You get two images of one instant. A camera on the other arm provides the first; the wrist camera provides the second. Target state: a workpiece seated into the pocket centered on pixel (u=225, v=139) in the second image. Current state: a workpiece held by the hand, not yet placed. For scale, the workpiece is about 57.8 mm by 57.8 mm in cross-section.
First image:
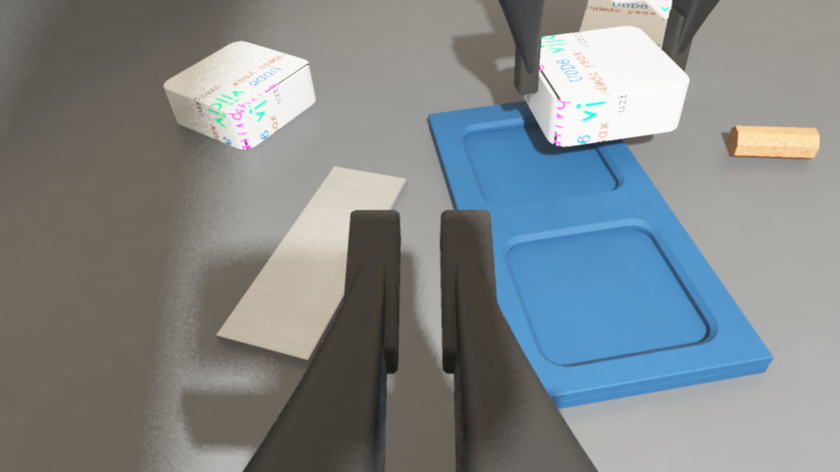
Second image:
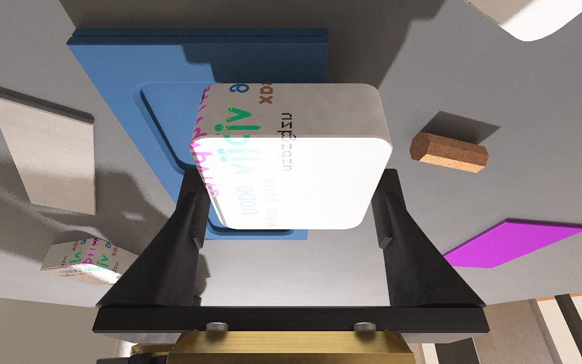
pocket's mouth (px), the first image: x=537, y=155
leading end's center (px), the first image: x=593, y=105
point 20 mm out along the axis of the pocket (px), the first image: x=541, y=117
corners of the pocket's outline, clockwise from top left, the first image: x=461, y=128, x=577, y=111, x=625, y=185, x=490, y=206
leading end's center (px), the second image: x=291, y=144
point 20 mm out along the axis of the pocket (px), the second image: x=220, y=176
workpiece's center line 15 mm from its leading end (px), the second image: x=291, y=176
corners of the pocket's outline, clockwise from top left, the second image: x=131, y=86, x=291, y=86, x=291, y=175, x=180, y=175
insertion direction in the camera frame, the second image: [0.00, -0.84, 0.54]
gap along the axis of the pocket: 14.0 mm
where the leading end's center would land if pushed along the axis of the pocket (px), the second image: x=290, y=118
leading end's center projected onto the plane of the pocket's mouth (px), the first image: x=589, y=130

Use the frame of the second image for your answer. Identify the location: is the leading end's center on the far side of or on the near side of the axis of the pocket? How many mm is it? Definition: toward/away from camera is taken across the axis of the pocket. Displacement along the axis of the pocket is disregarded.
17.2 mm to the near side

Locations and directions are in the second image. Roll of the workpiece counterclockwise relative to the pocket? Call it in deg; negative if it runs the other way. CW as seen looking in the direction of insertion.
0

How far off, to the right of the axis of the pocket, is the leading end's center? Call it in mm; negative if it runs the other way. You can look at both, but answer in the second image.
27.0

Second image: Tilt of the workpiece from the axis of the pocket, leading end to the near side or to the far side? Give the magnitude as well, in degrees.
1° to the far side

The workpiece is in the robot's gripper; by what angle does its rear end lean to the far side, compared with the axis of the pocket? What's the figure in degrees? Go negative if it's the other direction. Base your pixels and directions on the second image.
-1

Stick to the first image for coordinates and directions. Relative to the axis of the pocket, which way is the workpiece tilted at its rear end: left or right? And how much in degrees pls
1° left

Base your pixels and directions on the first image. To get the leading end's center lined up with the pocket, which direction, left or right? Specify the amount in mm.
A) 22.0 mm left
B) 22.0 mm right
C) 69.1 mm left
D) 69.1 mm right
A

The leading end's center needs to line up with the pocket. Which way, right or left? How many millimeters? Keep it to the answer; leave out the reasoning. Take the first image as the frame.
22.0 mm left
